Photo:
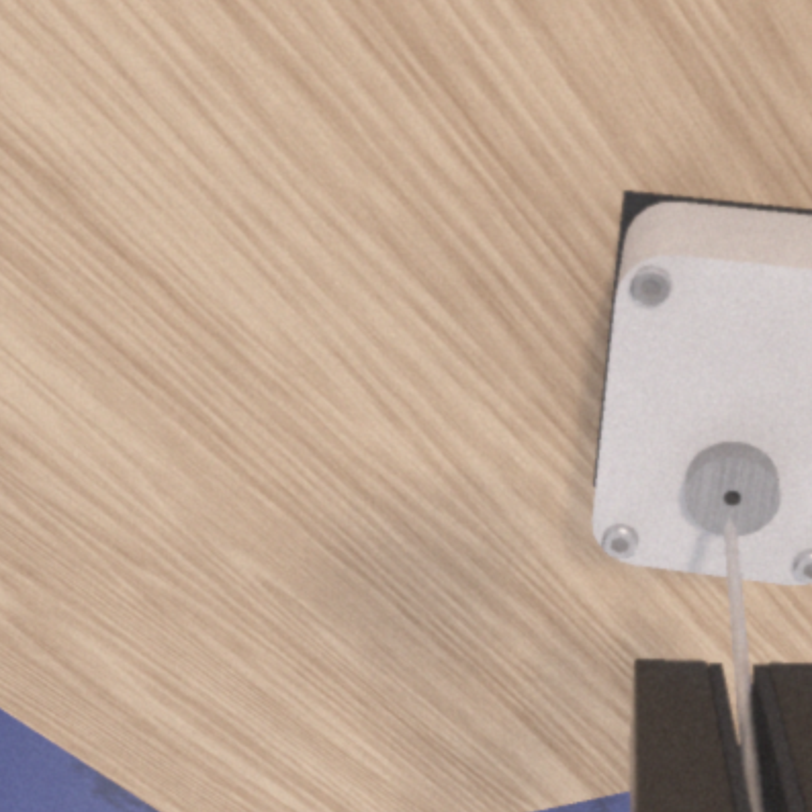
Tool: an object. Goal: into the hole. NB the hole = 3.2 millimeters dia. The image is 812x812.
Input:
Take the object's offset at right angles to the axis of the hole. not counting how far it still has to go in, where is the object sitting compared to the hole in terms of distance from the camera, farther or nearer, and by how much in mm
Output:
nearer, 1.9 mm
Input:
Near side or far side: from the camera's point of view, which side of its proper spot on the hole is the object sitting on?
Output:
Near side
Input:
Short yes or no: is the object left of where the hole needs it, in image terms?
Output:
Yes
